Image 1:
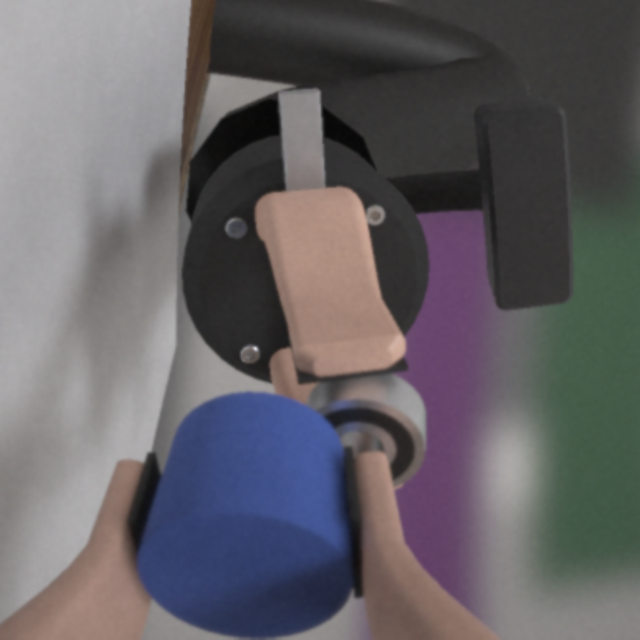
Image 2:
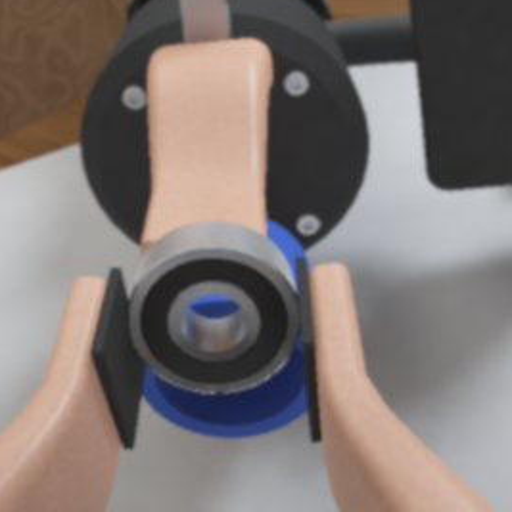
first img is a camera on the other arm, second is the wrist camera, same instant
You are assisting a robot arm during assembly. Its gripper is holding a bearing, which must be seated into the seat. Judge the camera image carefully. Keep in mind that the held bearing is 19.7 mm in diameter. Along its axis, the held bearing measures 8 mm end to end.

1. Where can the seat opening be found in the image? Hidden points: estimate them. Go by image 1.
(257, 461)
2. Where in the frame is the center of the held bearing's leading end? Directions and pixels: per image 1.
(359, 449)
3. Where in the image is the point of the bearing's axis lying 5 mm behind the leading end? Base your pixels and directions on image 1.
(363, 428)
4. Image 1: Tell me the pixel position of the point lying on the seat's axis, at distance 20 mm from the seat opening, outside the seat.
(265, 389)
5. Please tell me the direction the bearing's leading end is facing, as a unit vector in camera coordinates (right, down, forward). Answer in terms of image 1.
[-0.16, 0.29, -0.94]
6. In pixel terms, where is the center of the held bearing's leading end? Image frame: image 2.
(214, 293)
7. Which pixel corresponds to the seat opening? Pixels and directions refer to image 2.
(229, 374)
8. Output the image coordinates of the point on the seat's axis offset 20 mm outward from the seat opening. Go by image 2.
(229, 482)
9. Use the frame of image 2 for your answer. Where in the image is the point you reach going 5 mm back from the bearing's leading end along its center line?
(214, 310)
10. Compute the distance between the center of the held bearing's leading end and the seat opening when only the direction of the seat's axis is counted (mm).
2 mm
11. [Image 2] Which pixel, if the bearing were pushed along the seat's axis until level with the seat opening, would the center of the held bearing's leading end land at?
(214, 285)
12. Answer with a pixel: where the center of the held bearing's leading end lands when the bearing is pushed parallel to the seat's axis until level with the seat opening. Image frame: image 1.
(360, 457)
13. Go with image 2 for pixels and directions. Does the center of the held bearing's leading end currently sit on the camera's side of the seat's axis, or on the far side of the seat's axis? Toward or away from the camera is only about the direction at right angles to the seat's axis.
Camera's side
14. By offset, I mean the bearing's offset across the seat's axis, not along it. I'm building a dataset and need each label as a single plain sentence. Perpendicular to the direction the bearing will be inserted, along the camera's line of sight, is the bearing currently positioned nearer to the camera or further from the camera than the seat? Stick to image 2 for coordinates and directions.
It is positioned nearer to the camera.
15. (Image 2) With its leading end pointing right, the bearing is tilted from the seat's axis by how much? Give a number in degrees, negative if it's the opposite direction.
-1.0
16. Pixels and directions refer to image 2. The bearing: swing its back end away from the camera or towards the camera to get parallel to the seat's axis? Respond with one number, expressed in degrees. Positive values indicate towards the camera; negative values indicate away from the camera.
-9.8
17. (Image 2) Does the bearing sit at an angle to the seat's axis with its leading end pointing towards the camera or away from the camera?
Away
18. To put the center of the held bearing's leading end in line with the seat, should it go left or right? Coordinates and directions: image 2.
Right
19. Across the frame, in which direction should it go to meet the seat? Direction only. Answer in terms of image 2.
right
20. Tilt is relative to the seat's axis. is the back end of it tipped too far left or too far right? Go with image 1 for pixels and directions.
right
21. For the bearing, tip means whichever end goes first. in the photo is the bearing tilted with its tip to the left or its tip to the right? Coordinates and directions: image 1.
left
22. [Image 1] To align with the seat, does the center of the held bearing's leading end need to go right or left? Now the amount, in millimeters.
Left, 15 mm
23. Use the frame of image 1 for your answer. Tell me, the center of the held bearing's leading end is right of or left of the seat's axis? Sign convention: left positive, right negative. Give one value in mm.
-15
